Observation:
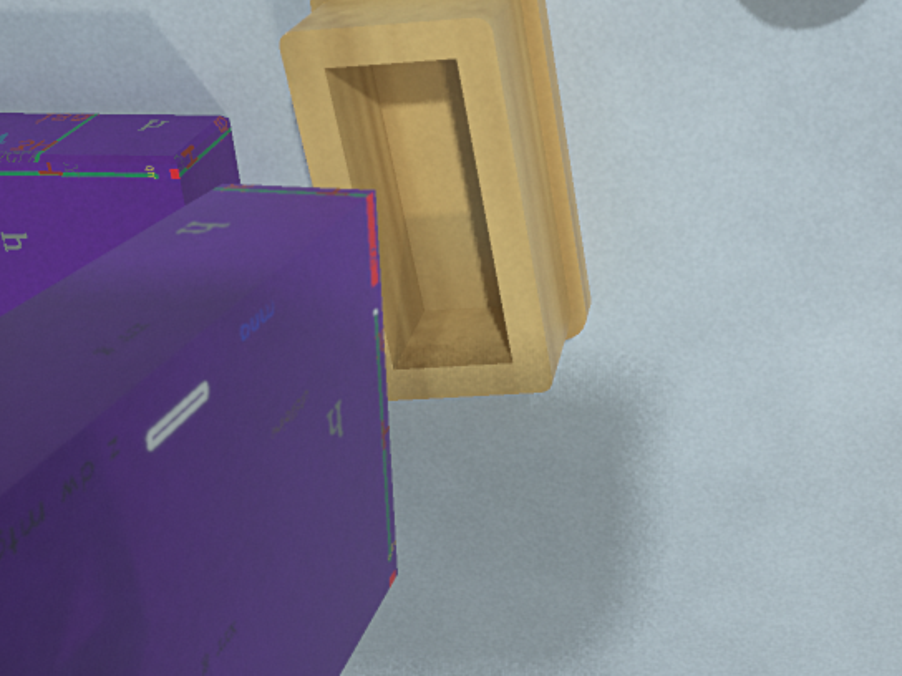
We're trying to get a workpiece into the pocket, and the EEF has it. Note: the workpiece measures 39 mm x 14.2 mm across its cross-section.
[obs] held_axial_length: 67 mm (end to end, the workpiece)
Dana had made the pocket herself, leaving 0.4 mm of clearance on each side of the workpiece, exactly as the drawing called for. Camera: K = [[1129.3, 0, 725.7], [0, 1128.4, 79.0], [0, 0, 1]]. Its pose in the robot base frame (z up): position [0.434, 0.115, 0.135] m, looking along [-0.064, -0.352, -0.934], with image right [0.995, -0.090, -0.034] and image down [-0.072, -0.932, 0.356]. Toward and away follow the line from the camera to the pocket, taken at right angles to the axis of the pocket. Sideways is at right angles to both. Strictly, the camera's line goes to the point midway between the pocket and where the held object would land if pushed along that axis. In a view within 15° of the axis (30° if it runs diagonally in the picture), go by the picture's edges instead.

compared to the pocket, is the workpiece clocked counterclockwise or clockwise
clockwise
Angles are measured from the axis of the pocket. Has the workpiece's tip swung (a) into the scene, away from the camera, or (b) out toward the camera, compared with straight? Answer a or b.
a
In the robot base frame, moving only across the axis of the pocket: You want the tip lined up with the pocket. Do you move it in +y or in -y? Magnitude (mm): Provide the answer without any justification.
+y, 1.5 mm
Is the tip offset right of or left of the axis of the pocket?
left
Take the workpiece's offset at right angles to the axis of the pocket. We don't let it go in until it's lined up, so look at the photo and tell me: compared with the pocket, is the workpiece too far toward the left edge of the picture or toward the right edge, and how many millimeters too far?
Toward the left edge, 0.9 mm
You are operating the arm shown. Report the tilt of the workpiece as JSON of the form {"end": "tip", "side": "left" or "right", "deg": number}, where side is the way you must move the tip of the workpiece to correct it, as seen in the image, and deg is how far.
{"end": "tip", "side": "left", "deg": 6.8}
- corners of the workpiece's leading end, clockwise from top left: (235, 189), (371, 194), (392, 562), (267, 553)
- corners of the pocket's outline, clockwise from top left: (324, 68), (456, 58), (513, 363), (393, 369)
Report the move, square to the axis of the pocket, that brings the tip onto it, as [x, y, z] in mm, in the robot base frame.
[2.3, 1.5, 0.0]
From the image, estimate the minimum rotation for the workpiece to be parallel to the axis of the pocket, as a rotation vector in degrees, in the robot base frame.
[8, 2, 0]
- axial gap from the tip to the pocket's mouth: 28.3 mm
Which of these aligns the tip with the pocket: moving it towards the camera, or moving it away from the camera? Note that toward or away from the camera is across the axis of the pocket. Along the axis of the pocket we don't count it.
towards
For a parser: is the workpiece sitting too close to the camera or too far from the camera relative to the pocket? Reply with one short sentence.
It is too far from the camera.
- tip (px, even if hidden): (316, 382)
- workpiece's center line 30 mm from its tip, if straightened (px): (155, 644)
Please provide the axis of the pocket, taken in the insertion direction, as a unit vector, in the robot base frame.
[0.00, 0.00, -1.00]
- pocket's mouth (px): (423, 223)
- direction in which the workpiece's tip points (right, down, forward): [0.09, -0.22, 0.97]
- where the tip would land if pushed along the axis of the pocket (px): (406, 235)
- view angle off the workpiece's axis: 36.7°
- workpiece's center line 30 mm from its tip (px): (123, 594)
